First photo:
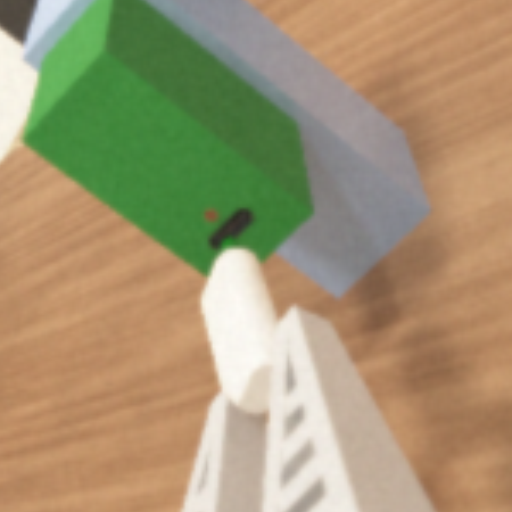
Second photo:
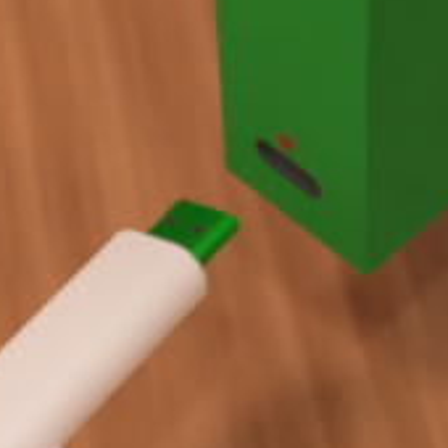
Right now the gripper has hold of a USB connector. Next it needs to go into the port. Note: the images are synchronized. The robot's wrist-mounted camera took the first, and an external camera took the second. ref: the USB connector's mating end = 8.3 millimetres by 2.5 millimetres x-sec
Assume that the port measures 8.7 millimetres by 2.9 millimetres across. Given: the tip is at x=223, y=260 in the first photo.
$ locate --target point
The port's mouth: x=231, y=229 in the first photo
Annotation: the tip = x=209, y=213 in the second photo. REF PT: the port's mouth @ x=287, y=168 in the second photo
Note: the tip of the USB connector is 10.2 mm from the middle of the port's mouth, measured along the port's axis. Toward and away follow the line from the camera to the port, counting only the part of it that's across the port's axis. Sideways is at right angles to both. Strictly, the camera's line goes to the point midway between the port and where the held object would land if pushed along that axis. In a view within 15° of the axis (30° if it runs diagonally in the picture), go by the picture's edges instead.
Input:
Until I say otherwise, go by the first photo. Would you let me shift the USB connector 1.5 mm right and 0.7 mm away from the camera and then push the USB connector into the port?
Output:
Not yet. Tilt the USB connector's rear end 6° left and 5° away from the camera, pivoting on its tip. Turn it 20° clockwise, as seen from its rear end. Then make that move, and push it straight in.

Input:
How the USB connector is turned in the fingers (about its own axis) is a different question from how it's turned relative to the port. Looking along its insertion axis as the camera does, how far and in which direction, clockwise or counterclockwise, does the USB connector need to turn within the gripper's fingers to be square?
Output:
It needs to turn 9° clockwise in the fingers.
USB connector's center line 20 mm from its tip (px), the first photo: x=242, y=326
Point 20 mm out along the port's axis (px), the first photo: x=236, y=299
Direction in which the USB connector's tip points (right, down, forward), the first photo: [-0.19, -0.32, 0.93]
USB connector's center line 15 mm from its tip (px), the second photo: x=111, y=315
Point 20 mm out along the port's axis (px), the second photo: x=141, y=283
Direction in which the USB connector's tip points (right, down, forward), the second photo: [0.58, -0.60, 0.55]
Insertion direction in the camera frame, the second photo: [0.68, -0.52, 0.51]
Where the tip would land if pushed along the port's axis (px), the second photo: x=283, y=155
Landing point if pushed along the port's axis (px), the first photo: x=221, y=226
